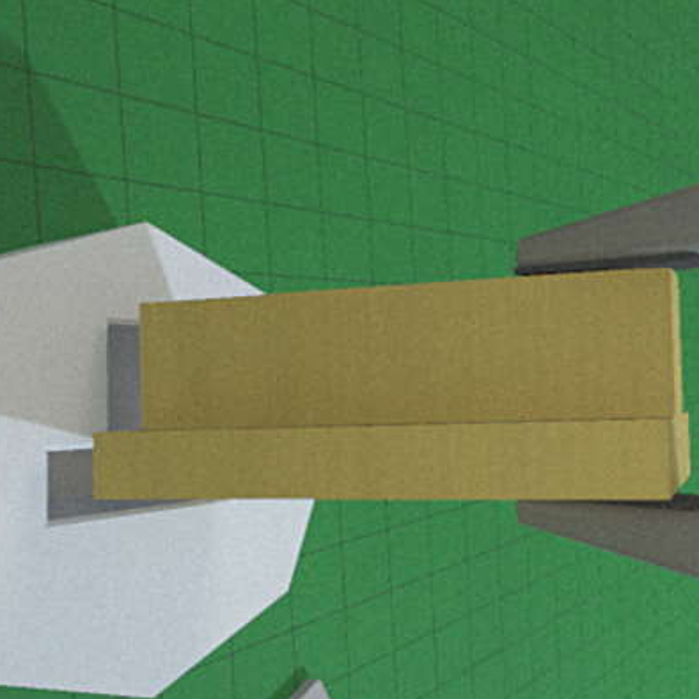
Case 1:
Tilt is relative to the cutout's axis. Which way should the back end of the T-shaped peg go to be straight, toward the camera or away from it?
Toward the camera, by 17°.

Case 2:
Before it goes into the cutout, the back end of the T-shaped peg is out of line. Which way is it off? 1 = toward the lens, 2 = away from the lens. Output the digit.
2

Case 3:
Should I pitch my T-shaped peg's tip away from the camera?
Yes.

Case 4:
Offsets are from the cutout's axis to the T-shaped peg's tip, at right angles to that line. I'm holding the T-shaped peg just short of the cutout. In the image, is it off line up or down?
up
